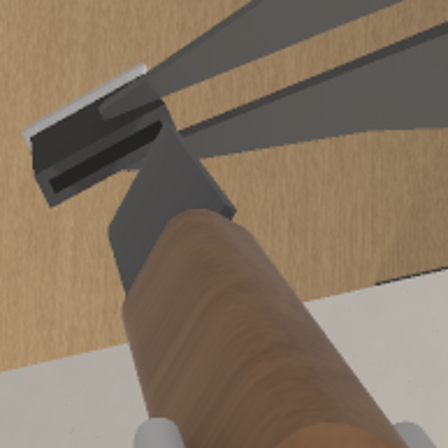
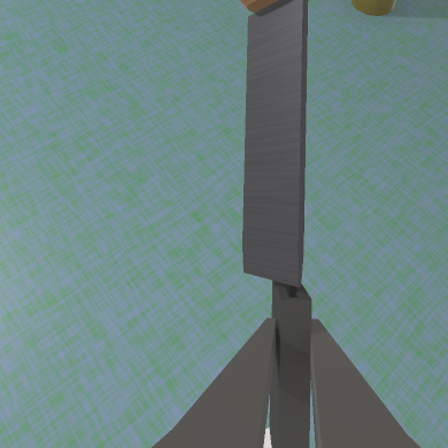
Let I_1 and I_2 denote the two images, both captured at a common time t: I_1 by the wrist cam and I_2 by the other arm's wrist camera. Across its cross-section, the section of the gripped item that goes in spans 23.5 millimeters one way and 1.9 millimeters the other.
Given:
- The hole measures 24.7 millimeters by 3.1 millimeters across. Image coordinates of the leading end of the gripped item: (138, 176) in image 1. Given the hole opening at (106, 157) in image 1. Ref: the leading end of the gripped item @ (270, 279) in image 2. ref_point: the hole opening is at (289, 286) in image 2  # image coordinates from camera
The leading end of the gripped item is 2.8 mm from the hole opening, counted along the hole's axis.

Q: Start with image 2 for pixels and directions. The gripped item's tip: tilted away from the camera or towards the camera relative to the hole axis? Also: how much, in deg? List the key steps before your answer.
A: Tip at (270, 279)
50 mm back along its center line: (274, 92)
If it were straight, that would be at (274, 92)
The difference has a component of 0.0 px towards the camera
At about 0.91 px/mm, that's 0.0 / 0.91 = 0.0 mm
Its rear end leans asin(0.0 / 50) = 0° that way
So: 0 degrees
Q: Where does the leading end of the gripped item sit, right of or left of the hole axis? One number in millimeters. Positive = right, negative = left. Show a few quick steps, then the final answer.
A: Tip at (270, 279), hole at (289, 286)
Gap along the axis ≈ 2.8 mm
Pushed straight in, it lands at (269, 289)
Its miss has a component of 19.9 px left
Scale that way ≈ 3.7 px/mm
Offset = 19.9 / 3.7 = 5.4 mm
So: -5.4
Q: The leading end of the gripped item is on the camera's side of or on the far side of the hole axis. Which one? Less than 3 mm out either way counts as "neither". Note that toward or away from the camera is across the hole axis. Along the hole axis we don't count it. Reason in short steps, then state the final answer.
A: Tip at (270, 279), hole at (289, 286)
Gap along the axis ≈ 2.8 mm
Pushed straight in, it lands at (269, 289)
Its miss has a component of 3.8 px towards the camera
Scale that way ≈ 0.86 px/mm
Offset = 3.8 / 0.86 = 4.4 mm
So: camera's side
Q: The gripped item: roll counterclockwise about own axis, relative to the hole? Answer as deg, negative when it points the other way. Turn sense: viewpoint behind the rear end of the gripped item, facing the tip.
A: 35
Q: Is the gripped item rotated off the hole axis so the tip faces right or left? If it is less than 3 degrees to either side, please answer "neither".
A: neither
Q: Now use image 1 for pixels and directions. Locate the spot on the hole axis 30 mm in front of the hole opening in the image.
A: (118, 189)
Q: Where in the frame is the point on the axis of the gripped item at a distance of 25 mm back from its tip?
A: (151, 204)
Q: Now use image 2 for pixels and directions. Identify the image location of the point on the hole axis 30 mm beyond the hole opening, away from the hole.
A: (291, 177)
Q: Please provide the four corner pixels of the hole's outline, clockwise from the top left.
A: (280, 276), (290, 276), (301, 297), (289, 297)
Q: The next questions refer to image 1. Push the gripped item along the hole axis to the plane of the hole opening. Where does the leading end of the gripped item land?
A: (136, 173)
